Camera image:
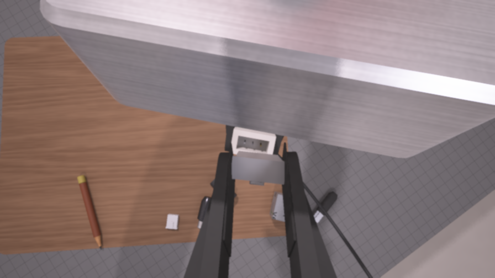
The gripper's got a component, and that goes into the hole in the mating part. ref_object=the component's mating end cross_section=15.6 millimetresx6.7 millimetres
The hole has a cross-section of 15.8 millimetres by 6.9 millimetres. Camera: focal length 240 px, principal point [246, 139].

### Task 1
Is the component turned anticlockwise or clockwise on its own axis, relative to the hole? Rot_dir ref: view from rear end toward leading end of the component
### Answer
Anticlockwise
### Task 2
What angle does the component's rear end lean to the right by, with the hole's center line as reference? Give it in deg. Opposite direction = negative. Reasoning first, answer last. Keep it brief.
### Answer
Leading end at [257, 161]
20 mm back along its center line: [258, 170]
If it were straight, that would be at [257, 178]
The difference has a component of 0.9 px to the right
At about 3.16 px/mm, that's 0.9 / 3.16 = 0.3 mm
Its rear end leans asin(0.3 / 20) = 1° that way, so its leading end points to the left
=> 1
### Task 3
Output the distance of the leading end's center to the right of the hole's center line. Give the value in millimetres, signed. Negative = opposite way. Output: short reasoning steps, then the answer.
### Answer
Leading end at [257, 161], hole at [252, 145]
Gap along the axis ≈ 24.8 mm
Pushed straight in, it lands at [257, 147]
Its miss has a component of 4.6 px to the right
Scale that way ≈ 2.0 px/mm
Offset = 4.6 / 2.0 = 2.3 mm
=> 2.3
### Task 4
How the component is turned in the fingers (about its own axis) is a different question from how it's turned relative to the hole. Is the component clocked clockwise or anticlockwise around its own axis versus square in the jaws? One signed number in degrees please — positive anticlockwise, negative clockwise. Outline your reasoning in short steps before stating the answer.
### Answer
Across its leading end, its midline runs from [237, 158] to [276, 163]
Square in the fingers, that would run from [237, 161] to [276, 160]
So it's rolled about 7° clockwise
=> -7
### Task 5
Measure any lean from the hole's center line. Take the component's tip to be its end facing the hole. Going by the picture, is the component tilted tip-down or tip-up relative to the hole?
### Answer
tip-down
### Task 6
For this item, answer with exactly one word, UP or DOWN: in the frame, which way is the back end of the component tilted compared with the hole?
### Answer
UP
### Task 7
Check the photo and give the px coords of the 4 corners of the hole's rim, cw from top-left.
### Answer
[238, 135], [269, 141], [266, 154], [235, 148]
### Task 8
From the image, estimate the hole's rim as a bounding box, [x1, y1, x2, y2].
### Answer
[235, 135, 269, 154]
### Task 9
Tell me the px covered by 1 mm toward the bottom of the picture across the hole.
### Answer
2.0
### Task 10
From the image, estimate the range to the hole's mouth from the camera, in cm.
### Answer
12.0 cm
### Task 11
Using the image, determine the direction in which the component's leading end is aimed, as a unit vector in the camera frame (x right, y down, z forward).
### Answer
[0.03, -0.06, 1.00]
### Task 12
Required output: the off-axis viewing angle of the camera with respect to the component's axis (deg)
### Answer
8
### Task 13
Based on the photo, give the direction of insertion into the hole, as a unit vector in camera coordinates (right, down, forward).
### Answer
[0.04, -0.18, 0.98]
